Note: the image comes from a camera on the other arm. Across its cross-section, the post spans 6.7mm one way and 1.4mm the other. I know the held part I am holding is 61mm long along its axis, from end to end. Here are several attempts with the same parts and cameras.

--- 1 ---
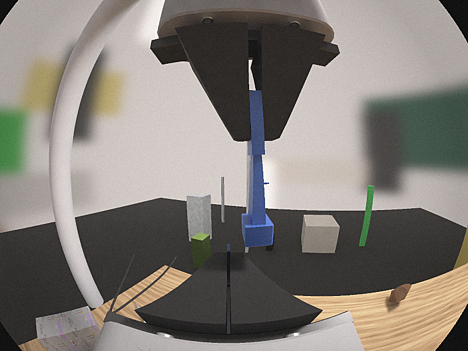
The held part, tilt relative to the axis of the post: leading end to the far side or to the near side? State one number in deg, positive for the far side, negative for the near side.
0

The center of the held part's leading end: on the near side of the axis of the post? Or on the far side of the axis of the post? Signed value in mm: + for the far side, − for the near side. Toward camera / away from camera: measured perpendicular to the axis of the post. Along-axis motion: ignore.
4.0

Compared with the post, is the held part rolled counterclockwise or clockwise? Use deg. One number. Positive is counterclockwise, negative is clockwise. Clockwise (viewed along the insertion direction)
1

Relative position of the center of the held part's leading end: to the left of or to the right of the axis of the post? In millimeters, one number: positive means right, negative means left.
11.7

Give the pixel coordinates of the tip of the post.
(228, 247)

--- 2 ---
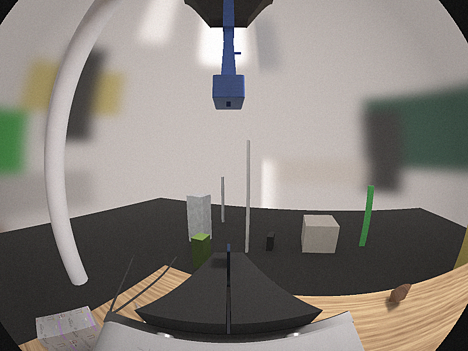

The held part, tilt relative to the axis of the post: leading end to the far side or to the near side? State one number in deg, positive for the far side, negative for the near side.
0

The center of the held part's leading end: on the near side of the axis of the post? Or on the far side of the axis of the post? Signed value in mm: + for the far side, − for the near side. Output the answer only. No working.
0.0

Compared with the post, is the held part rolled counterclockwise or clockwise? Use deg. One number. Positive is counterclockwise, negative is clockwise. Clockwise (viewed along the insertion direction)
0

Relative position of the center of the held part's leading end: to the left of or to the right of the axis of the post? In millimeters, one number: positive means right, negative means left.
0.0

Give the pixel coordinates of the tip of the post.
(228, 247)

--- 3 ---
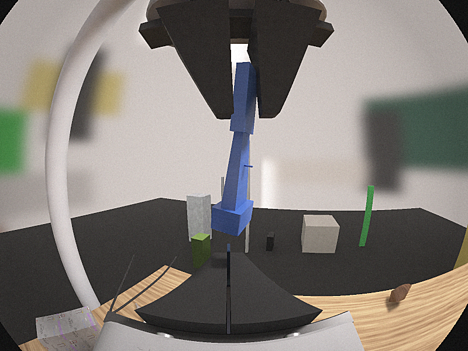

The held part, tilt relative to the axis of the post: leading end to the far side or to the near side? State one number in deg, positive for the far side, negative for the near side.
5

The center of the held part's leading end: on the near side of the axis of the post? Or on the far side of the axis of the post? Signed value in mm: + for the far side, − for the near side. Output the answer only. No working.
-0.4

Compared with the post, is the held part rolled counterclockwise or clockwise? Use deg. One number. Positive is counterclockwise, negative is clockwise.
-24

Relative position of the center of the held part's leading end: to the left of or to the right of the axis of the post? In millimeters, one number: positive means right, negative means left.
1.4

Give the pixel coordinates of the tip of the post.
(228, 247)

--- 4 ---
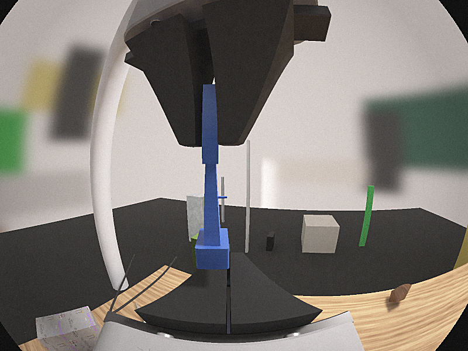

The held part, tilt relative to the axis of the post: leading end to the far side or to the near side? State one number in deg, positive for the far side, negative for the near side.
0

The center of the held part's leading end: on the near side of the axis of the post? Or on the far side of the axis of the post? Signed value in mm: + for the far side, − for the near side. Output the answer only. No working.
-7.8

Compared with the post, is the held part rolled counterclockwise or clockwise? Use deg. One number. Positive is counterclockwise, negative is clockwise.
3

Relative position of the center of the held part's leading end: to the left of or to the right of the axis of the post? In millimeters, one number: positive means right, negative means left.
-6.1

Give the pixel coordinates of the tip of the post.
(228, 247)

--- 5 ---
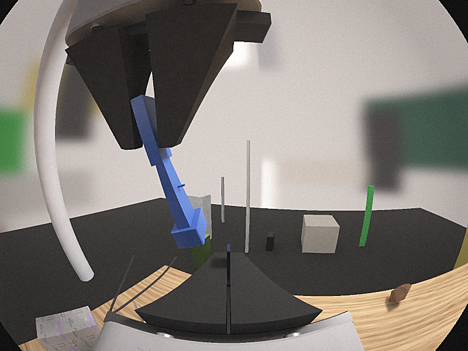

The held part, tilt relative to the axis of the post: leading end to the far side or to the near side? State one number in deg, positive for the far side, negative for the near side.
10

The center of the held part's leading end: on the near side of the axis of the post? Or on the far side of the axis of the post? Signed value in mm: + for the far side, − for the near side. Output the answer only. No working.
6.1

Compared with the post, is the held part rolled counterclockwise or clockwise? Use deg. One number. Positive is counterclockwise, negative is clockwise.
1

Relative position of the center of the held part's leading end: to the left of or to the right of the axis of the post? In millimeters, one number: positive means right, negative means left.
-14.8

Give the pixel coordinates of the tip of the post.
(228, 247)

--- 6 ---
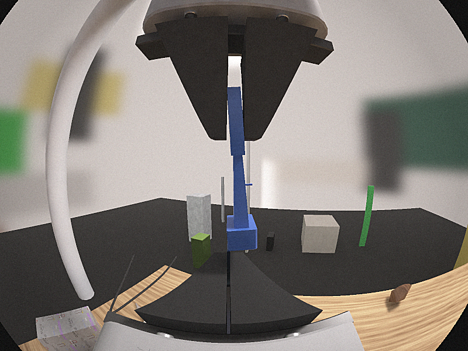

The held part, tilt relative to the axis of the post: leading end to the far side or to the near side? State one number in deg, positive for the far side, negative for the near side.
1

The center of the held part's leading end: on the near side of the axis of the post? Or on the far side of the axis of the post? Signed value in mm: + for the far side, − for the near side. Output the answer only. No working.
0.9

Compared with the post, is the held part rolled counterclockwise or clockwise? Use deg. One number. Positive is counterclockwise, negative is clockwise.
0

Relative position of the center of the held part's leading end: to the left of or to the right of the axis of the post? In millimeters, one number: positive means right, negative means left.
5.4

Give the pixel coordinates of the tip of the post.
(228, 247)

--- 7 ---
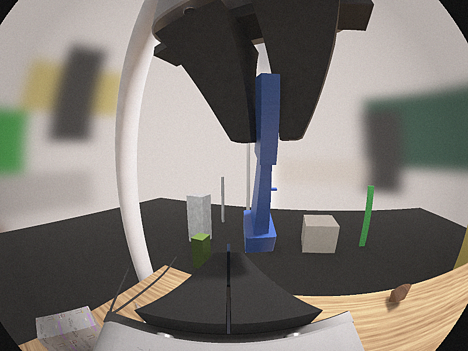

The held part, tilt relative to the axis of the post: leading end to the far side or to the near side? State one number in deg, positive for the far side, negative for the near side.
20

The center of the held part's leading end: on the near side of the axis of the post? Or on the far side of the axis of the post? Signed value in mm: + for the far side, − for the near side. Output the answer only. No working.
1.6

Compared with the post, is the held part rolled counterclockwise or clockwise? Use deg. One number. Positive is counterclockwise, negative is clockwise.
-1

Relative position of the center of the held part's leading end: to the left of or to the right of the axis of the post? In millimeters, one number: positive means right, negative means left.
12.0

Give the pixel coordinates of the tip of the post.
(228, 247)
